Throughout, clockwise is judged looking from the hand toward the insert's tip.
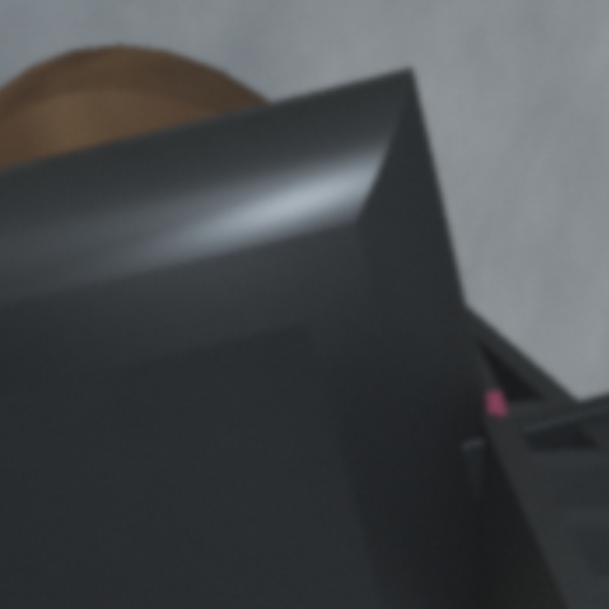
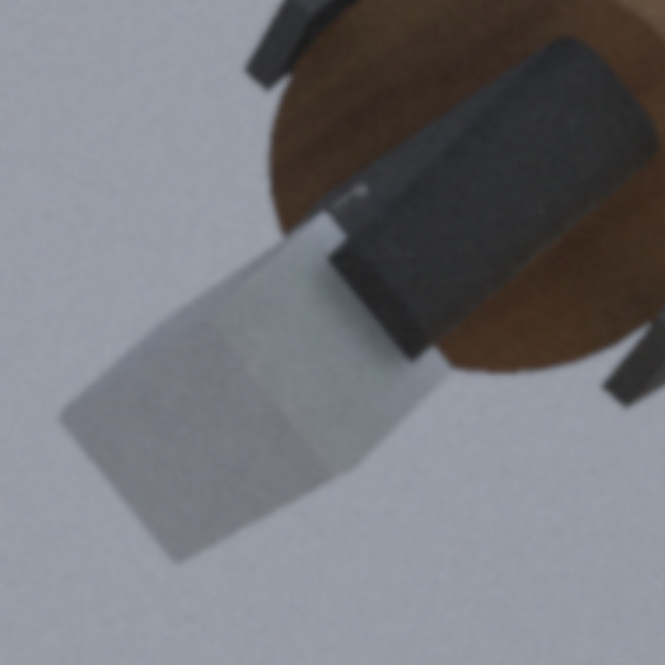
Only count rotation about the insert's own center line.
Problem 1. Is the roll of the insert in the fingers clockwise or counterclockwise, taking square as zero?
Counterclockwise
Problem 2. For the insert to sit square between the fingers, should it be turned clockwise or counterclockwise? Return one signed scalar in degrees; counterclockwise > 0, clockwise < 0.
-15.0
